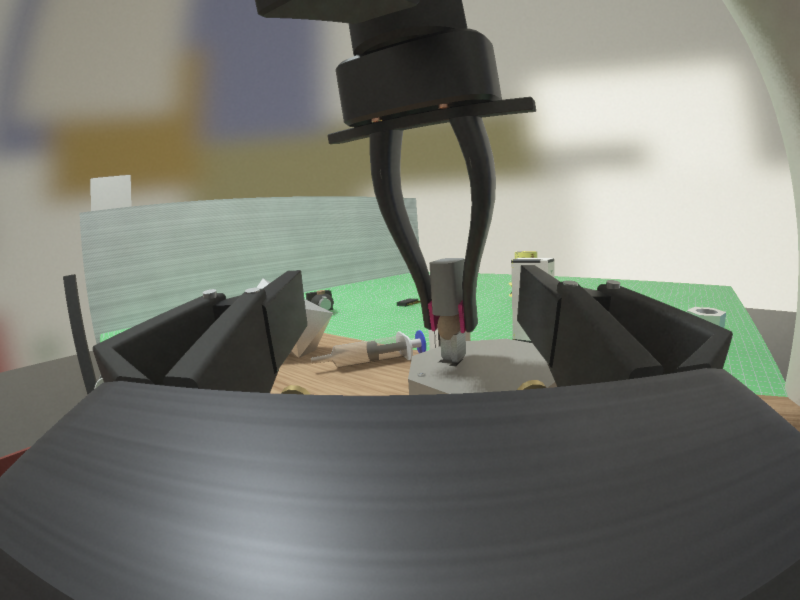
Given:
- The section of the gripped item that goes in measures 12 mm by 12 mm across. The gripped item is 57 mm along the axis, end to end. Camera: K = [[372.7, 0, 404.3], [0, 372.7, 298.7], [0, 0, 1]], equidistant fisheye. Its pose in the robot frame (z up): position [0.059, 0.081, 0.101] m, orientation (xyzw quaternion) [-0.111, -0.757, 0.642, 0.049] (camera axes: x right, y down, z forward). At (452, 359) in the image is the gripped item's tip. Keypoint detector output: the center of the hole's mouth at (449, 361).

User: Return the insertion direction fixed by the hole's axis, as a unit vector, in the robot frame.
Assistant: [0.00, 0.00, -1.00]
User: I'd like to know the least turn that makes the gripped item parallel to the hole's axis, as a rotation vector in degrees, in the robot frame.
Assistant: [3, -1, 0]
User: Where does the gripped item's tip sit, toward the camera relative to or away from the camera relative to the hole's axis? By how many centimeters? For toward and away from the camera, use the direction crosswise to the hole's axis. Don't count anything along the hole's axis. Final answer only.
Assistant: Away, 0.2 cm
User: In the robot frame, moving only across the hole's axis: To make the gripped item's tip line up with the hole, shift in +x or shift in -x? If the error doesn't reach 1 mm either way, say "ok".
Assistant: +x
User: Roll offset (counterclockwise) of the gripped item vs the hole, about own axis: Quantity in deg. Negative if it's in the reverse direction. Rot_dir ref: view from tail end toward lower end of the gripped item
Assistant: -5
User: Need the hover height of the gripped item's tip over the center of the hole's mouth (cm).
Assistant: 0.0 cm
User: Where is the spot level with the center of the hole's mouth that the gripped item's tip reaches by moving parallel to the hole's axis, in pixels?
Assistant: (452, 360)
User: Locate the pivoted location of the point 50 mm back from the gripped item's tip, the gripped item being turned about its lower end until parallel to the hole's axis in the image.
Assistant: (448, 272)
